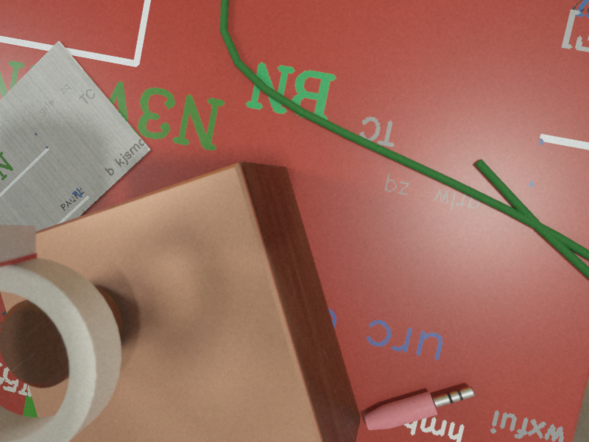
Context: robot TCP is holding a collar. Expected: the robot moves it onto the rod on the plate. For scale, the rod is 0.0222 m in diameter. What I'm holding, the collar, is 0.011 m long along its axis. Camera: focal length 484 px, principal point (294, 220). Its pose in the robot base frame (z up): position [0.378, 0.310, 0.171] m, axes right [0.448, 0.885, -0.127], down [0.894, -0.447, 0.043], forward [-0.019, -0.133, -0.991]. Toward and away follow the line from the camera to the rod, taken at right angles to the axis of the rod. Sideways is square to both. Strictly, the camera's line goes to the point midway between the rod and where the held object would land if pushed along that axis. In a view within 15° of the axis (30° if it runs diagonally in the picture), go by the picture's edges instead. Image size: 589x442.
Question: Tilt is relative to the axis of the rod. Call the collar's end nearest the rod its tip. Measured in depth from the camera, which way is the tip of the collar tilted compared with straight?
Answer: Away from the camera

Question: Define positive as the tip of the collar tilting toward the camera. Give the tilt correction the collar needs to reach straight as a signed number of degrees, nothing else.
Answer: 9

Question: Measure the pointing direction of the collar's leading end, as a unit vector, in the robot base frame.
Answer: [0.00, -0.03, -1.00]

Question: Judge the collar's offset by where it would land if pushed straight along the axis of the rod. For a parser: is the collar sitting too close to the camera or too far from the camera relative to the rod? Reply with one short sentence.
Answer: It is too close to the camera.

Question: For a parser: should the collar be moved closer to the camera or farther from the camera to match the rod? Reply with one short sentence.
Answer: It should be moved farther from the camera.

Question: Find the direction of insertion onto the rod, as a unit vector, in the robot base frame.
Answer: [0.02, 0.12, -0.99]

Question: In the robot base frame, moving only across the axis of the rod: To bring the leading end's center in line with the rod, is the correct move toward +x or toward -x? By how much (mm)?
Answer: -x, 1.3 mm

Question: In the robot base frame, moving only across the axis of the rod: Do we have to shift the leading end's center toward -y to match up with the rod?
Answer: yes

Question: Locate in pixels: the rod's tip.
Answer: (30, 346)

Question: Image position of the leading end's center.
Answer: (33, 349)

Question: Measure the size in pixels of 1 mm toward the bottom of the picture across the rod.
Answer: 4.2

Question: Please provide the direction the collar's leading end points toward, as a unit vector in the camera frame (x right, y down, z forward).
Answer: [0.10, -0.03, 0.99]

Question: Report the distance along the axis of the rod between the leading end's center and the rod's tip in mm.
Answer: 7.0 mm

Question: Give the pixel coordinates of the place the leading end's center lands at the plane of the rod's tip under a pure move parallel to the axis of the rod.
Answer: (55, 339)

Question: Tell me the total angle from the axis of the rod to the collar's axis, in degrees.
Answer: 9°
